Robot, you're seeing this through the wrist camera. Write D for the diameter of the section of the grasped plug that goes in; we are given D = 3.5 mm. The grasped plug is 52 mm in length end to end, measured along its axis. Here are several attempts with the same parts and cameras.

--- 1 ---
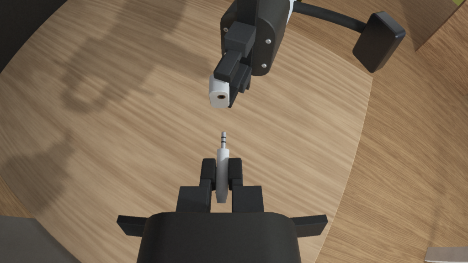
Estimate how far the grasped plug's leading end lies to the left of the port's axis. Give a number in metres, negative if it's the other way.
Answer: -0.0019
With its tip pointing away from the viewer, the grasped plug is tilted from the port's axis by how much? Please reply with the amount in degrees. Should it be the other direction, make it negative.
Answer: 0
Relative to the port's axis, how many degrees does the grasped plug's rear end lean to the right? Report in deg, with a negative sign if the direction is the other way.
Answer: -2
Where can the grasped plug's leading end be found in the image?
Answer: (223, 132)

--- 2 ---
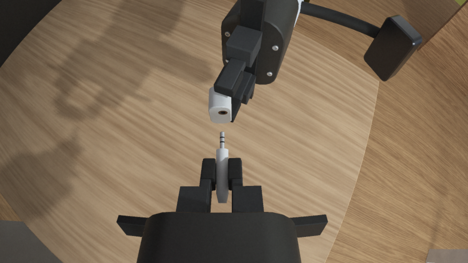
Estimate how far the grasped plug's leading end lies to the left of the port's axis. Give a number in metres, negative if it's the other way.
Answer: 0.0004
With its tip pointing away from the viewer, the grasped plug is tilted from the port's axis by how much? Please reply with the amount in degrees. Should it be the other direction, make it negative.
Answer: 0
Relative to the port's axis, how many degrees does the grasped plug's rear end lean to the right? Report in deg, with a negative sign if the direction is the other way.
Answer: 0
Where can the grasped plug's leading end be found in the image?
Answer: (222, 132)

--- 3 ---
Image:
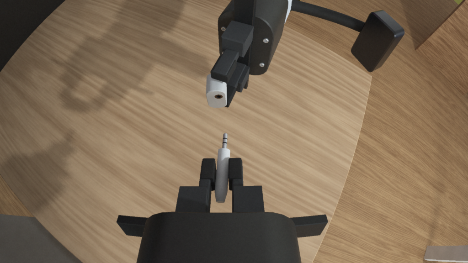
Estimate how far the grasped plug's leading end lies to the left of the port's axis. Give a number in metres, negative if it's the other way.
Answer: -0.0054
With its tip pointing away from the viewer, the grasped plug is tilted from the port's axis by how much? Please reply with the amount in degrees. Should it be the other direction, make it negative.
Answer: 8
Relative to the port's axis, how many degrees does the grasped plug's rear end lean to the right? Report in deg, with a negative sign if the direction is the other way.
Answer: -4
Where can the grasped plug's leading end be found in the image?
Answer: (225, 133)

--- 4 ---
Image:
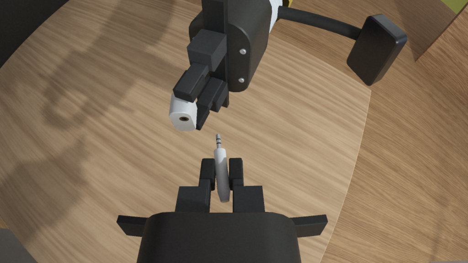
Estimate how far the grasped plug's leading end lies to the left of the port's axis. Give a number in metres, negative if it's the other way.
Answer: -0.0248
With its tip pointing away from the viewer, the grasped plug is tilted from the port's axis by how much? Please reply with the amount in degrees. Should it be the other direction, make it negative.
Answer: 8
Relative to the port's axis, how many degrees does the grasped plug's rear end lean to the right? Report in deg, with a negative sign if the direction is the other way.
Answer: 5
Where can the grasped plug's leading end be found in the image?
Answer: (217, 134)

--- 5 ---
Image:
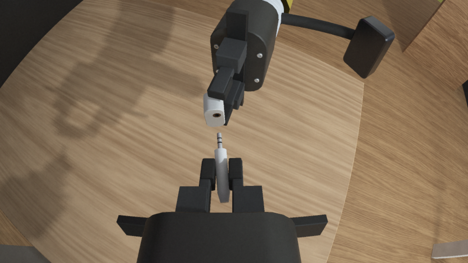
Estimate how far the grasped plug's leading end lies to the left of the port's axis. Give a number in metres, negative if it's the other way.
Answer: -0.0007
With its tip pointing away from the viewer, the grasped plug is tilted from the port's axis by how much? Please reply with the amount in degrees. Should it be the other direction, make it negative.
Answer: 0
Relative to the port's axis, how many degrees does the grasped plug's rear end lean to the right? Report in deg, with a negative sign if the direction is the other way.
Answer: 0
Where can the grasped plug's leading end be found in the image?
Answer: (219, 133)

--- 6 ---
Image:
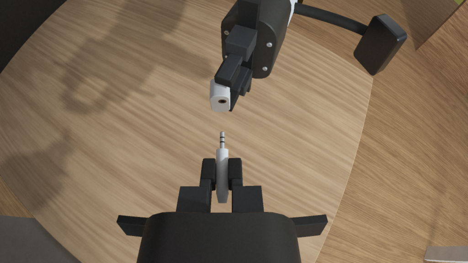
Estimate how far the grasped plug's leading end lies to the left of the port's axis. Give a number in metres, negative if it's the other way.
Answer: 0.0000
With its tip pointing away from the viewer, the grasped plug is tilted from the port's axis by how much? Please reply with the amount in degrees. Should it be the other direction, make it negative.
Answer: 0
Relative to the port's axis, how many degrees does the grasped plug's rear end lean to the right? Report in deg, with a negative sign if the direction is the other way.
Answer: 0
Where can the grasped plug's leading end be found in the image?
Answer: (222, 132)

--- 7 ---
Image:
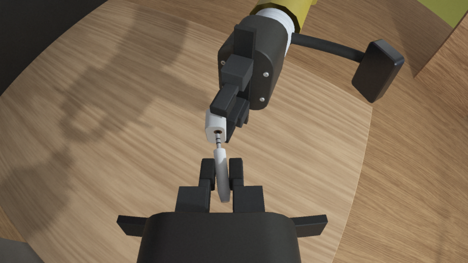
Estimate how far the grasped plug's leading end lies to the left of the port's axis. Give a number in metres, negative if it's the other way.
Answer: 0.0003
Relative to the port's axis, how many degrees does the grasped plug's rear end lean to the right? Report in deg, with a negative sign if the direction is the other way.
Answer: 7
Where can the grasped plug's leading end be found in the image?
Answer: (217, 134)

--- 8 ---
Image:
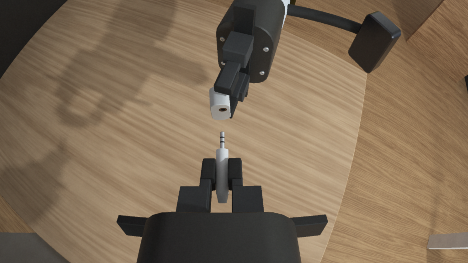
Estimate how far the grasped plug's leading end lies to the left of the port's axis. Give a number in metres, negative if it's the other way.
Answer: 0.0017
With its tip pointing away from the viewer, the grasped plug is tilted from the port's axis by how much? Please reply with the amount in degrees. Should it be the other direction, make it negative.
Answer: 0
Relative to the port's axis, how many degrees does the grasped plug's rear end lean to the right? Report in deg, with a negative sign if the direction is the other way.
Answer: -4
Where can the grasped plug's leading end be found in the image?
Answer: (222, 132)
